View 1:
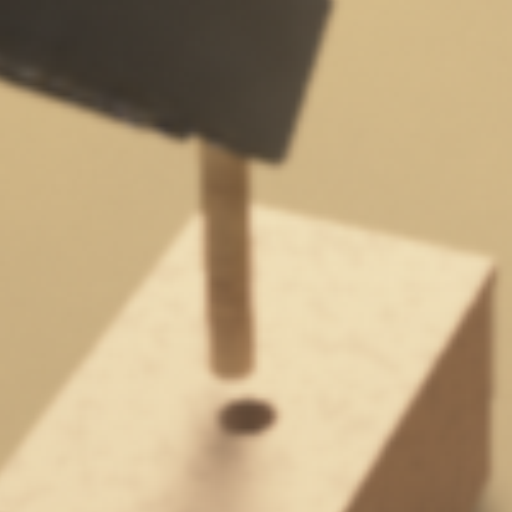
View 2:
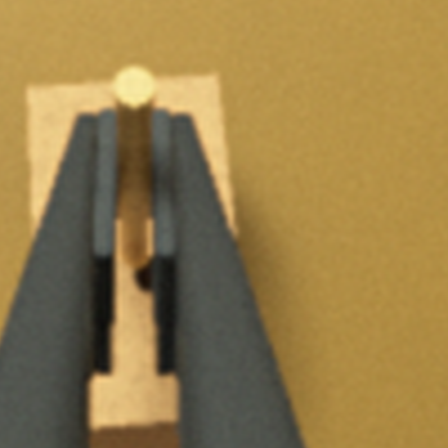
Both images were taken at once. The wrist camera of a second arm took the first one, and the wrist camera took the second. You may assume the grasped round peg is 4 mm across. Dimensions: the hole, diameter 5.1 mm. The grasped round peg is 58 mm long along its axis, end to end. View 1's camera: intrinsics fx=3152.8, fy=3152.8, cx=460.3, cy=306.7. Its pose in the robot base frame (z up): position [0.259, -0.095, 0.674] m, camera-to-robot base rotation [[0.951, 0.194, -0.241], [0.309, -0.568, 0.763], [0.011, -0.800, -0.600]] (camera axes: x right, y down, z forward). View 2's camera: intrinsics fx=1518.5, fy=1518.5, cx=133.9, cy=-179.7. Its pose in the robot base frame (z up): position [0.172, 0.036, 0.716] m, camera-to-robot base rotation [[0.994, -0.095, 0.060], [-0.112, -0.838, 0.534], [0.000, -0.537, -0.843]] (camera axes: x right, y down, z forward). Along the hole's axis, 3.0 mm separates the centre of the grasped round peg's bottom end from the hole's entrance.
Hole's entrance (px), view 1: [247, 416]
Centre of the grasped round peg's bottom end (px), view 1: [232, 366]
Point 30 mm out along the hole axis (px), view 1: [235, 113]
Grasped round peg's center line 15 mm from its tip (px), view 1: [226, 219]
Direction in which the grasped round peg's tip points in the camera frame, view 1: [-0.01, 0.80, 0.60]
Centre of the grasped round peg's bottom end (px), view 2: [134, 253]
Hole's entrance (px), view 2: [151, 275]
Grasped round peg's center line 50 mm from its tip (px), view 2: [134, 113]
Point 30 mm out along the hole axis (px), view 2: [154, 203]
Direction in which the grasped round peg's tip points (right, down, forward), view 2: [0.00, 0.54, 0.84]
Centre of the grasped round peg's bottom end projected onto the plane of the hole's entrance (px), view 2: [134, 260]
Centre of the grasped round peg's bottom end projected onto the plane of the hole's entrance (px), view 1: [233, 395]
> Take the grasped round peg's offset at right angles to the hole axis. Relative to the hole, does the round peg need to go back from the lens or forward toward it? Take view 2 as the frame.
Forward toward the lens, 2.0 mm.
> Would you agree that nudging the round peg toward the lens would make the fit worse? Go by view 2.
No
